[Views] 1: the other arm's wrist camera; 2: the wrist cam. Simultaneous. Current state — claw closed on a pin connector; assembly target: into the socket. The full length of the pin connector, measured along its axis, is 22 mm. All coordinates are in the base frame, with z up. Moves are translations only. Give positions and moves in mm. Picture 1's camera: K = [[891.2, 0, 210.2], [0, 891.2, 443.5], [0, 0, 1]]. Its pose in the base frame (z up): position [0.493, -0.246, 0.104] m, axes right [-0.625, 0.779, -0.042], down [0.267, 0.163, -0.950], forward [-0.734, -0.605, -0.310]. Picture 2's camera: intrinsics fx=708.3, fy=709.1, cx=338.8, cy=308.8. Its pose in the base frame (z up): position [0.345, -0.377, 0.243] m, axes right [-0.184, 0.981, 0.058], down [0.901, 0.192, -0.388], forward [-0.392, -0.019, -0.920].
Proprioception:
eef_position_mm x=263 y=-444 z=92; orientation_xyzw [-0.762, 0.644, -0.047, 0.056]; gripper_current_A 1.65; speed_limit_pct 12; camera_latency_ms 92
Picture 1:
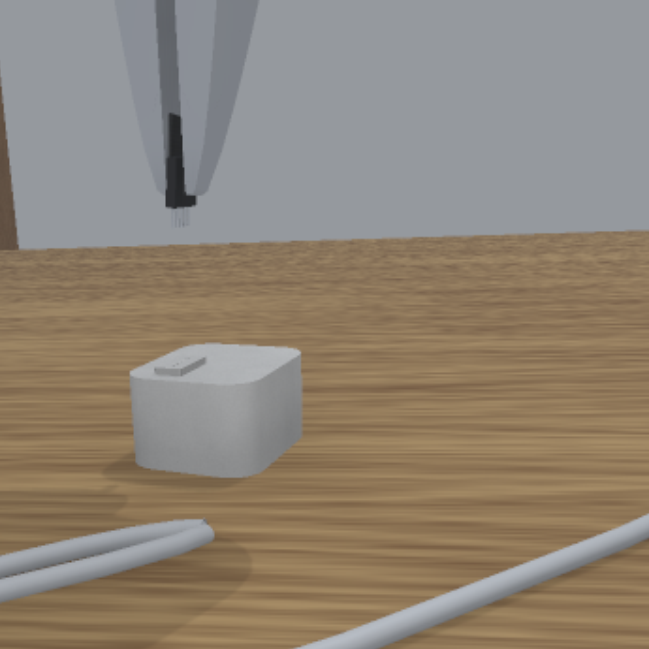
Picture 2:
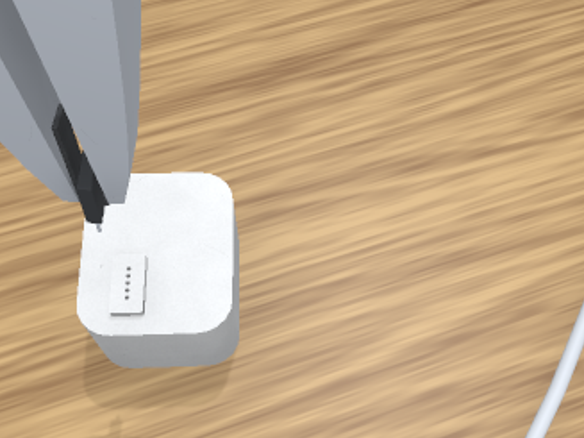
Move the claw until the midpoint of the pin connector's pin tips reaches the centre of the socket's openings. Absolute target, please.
x=262 y=-448 z=46
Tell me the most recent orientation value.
[-0.762, 0.644, -0.047, 0.056]
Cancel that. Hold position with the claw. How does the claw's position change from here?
x=0 y=0 z=0
